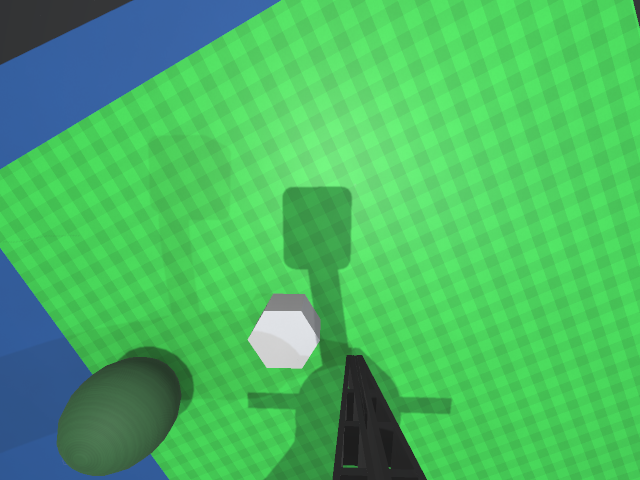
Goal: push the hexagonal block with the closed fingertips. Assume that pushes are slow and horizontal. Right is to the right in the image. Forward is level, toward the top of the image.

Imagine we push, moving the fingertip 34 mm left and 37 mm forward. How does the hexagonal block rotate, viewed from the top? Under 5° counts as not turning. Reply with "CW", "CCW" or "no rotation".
CCW

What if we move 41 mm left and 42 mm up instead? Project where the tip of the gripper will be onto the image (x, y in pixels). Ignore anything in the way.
(266, 428)

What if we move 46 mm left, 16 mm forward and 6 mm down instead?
(276, 332)

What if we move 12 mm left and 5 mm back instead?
(333, 371)

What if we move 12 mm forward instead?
(354, 345)
